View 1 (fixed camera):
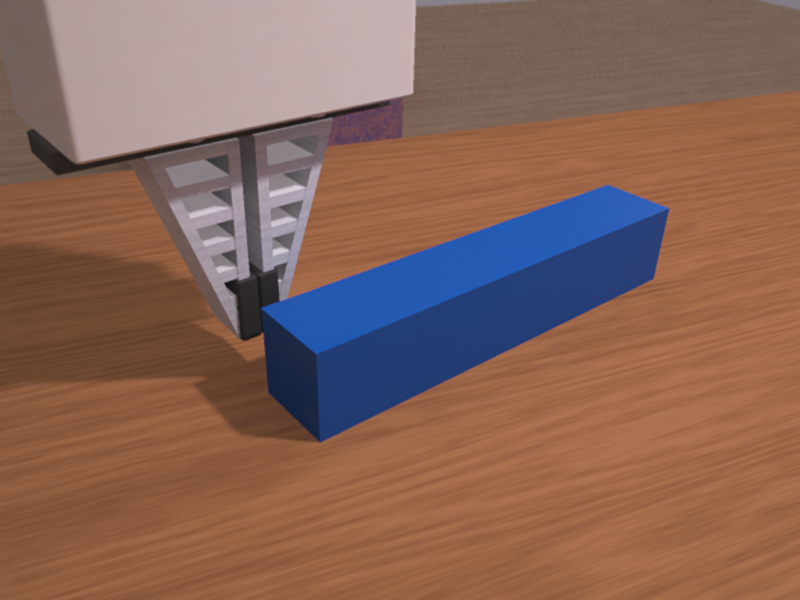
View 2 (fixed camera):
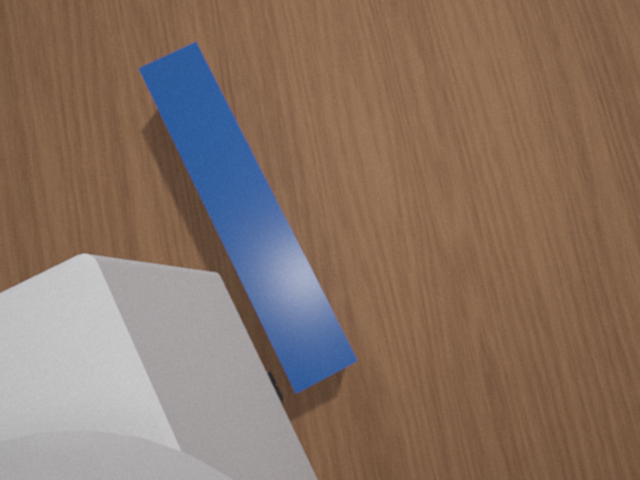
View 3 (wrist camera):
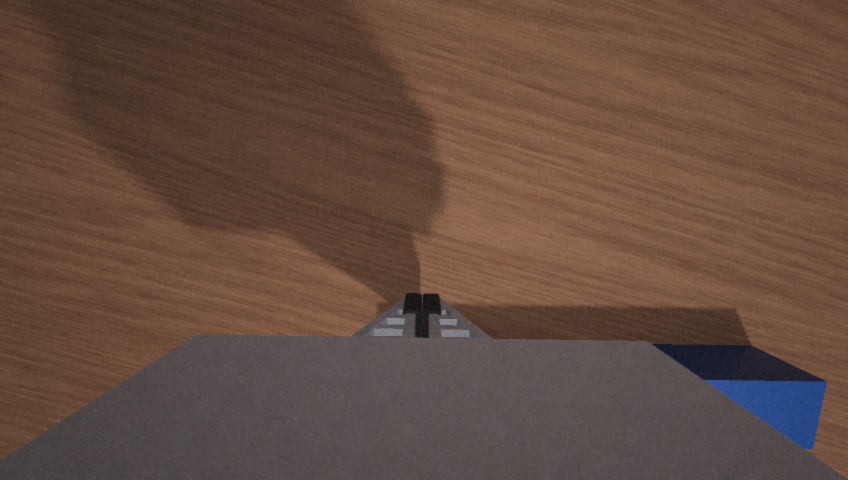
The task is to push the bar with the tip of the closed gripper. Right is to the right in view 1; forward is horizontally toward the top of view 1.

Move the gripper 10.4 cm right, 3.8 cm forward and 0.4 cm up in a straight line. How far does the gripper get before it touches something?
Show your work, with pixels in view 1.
Path of the gripper's tip: [247, 321] to [566, 257]
Height above the table: 1.5 cm to 1.9 cm
After 2.4 cm, a finger hits the bar at [355, 274].
Answer: About 2.4 cm
